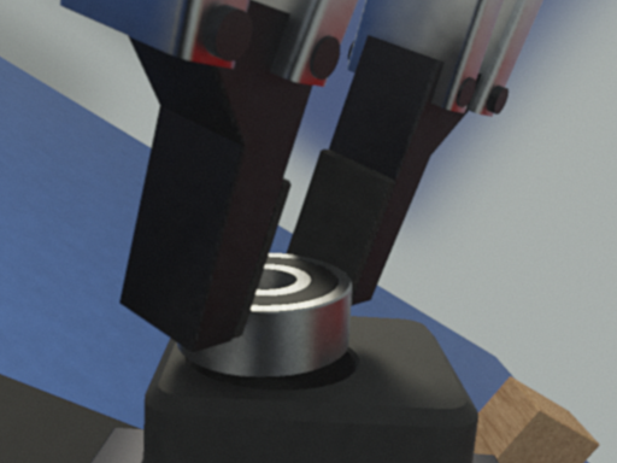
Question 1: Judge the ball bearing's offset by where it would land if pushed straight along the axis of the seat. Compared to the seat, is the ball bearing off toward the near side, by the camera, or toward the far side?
Toward the near side, 3.8 mm.
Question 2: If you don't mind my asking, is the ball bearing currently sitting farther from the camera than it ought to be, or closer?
closer
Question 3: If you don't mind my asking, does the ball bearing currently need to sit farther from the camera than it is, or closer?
farther
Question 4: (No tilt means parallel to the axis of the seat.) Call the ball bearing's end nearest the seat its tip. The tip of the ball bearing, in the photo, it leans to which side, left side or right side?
right
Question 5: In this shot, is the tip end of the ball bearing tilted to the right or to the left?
It's tilted to the right.
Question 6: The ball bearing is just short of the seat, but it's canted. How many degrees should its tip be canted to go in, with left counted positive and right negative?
+3°
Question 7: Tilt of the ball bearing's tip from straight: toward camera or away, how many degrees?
Away, 4°
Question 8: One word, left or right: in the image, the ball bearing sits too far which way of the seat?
left
